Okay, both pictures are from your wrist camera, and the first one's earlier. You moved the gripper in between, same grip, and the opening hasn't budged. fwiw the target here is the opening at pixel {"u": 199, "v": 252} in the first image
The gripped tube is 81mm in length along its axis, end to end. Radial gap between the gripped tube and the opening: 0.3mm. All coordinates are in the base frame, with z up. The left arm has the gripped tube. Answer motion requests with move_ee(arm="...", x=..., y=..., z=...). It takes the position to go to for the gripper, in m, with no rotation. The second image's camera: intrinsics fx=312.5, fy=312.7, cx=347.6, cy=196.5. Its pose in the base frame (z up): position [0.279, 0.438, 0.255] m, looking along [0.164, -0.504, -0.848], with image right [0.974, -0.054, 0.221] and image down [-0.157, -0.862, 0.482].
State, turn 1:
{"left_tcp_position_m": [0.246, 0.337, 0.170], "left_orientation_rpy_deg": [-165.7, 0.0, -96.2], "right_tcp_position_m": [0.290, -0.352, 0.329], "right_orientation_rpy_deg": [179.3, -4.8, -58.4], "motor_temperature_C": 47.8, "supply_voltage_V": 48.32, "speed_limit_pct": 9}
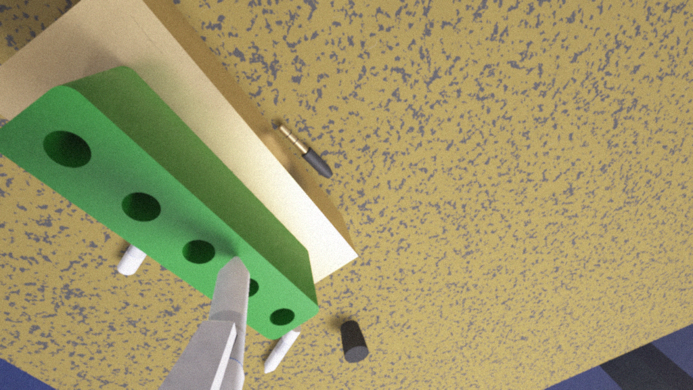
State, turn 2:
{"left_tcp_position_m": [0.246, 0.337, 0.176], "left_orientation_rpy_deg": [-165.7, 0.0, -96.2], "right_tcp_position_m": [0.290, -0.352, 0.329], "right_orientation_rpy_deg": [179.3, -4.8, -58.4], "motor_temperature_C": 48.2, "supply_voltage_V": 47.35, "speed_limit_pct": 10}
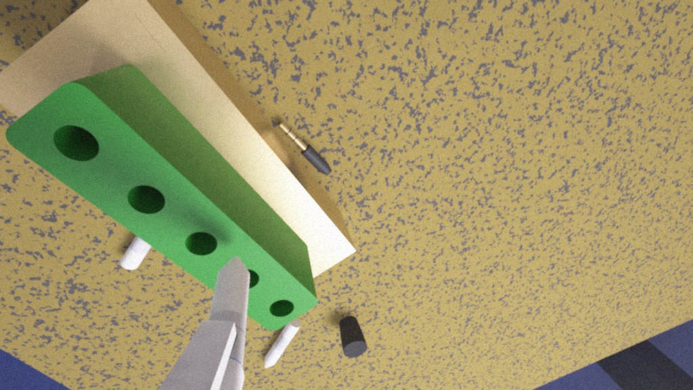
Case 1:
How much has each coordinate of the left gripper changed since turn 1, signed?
[0.000, 0.000, 0.006]
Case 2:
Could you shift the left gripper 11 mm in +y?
move_ee(arm="left", x=0.246, y=0.348, z=0.176)
